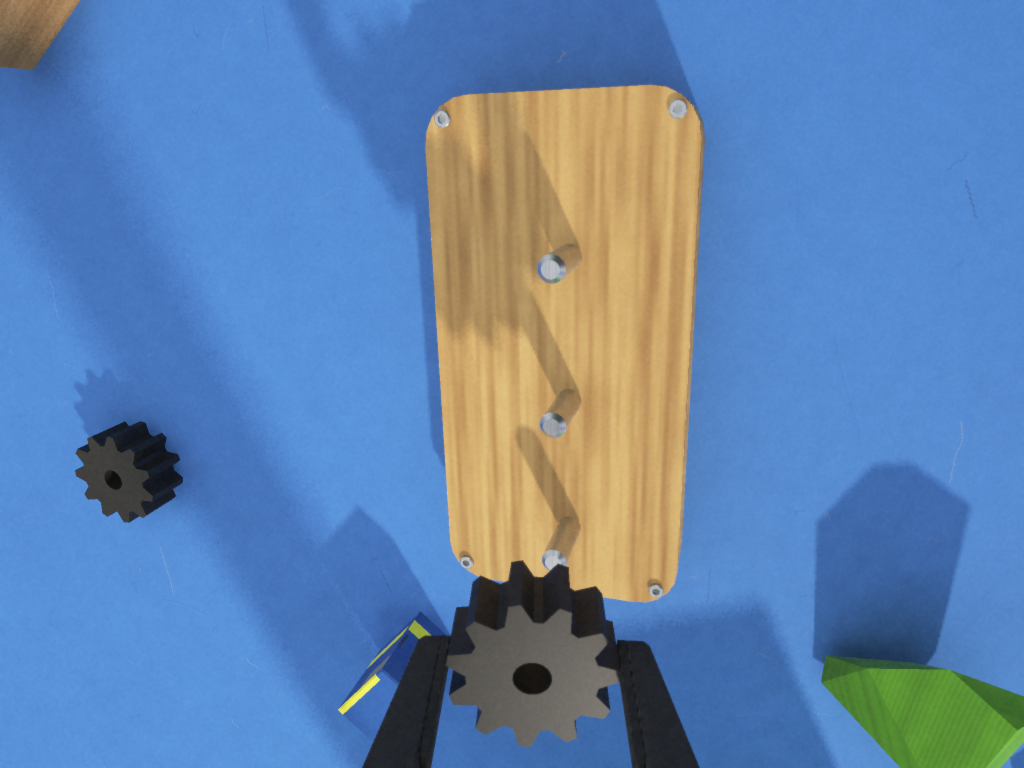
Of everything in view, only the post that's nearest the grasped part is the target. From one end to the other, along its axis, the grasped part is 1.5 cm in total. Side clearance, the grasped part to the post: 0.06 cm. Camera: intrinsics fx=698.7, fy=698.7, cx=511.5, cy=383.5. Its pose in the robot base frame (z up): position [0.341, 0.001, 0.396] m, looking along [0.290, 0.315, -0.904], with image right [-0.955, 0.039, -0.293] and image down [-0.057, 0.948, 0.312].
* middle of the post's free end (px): (553, 563)
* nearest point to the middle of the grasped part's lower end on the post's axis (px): (521, 636)
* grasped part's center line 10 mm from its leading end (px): (532, 659)
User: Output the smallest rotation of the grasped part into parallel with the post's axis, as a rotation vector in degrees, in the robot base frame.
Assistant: [1, 15, 0]
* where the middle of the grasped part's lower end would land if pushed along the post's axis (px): (563, 556)
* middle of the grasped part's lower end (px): (532, 628)
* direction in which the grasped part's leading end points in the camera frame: [0.04, -0.33, 0.94]
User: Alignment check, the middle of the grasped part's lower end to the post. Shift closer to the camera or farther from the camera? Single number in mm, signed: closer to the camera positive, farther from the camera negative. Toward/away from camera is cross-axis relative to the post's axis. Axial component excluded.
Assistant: -3.5
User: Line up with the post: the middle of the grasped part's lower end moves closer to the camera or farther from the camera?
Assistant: farther
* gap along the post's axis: 30.0 mm
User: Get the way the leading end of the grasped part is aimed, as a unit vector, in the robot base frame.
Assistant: [0.26, -0.01, -0.97]
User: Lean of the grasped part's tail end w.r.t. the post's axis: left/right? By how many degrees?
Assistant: 14 degrees right
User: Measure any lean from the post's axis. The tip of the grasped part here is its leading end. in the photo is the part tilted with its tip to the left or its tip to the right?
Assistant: left
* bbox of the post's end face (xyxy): [545, 556, 561, 570]
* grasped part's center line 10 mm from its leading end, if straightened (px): (520, 658)
